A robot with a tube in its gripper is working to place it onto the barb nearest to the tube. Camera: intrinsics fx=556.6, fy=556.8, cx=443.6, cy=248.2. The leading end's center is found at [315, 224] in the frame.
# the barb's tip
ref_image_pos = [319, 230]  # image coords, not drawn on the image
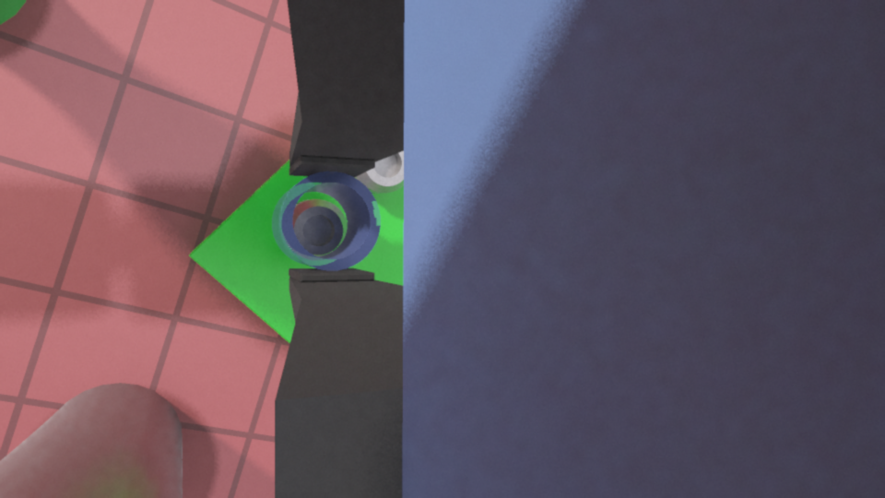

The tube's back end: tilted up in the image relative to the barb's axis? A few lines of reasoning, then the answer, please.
Leading end at [315, 224]
20 mm back along its center line: [327, 221]
If it were straight, that would be at [327, 227]
The difference has a component of 5.5 px up in the image
At about 4.3 px/mm, that's 5.5 / 4.3 = 1.3 mm
Its back end leans asin(1.3 / 20) = 4° that way, so its leading end points down in the image
Answer: Yes
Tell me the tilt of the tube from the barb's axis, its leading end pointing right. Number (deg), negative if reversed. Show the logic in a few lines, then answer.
Leading end at [315, 224]
20 mm back along its center line: [327, 221]
If it were straight, that would be at [327, 227]
The difference has a component of 0.2 px right
At about 4.33 px/mm, that's 0.2 / 4.33 = 0.0 mm
Its back end leans asin(0.0 / 20) = 0° that way
Answer: 0
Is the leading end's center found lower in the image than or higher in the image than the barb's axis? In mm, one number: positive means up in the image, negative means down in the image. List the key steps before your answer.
Leading end at [315, 224], barb at [319, 230]
Gap along the axis ≈ 0.8 mm
Pushed straight on, it lands at [314, 224]
Its miss has a component of 6.6 px up in the image
Scale that way ≈ 3.73 px/mm
Offset = 6.6 / 3.73 = 1.8 mm
Answer: +1.8
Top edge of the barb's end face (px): [318, 206]
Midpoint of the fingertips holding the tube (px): [321, 222]
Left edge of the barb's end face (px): [293, 231]
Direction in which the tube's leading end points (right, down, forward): [-0.36, -0.01, 0.93]
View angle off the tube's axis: 9 deg
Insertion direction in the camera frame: [-0.36, -0.08, 0.93]
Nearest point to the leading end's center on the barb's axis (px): [319, 230]
